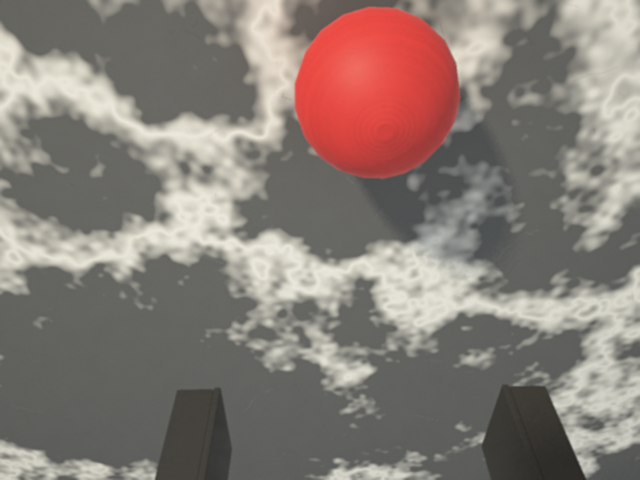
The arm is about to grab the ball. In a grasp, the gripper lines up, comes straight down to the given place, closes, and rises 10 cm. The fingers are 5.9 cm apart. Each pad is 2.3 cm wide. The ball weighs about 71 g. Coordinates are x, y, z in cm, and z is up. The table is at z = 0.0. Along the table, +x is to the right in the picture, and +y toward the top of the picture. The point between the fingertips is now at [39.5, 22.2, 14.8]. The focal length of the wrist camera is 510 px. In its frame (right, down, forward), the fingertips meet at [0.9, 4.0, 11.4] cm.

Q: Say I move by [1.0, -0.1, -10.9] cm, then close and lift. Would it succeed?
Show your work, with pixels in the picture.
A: Open fingertips: [289, 178] and [438, 177]
Their height above the table: 3.9 cm
Way in: clear.
The fingers overlap it by 1.6 cm from their tips.
They meet a corner or a slope.
That's too steep for friction to hold.
Answer: No

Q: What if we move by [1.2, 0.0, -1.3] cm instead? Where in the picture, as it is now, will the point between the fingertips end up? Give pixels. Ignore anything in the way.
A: [404, 371]
